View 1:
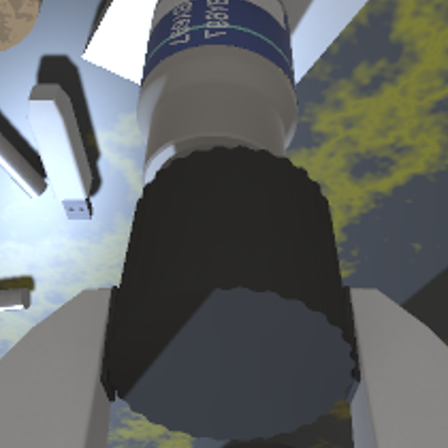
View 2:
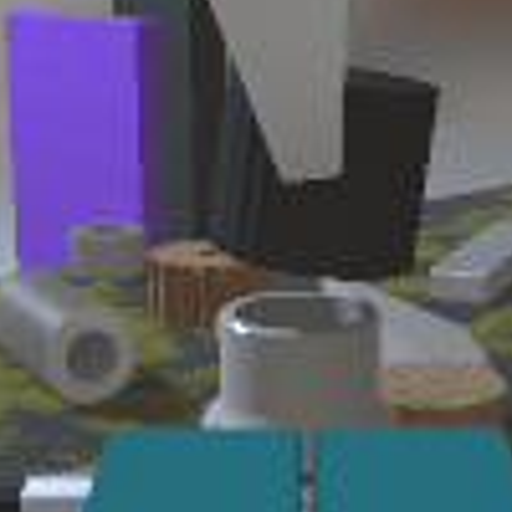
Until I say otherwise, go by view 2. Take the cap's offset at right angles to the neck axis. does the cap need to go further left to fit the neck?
yes
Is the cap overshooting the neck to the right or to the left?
right
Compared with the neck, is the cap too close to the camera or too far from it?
Too close
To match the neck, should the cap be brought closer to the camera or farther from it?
Farther
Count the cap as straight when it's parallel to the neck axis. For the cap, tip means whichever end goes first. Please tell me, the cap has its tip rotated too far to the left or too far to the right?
Too far to the left.
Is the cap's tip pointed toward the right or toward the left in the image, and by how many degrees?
Toward the left, 8°
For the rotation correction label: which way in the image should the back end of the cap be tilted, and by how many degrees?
Left, 8°
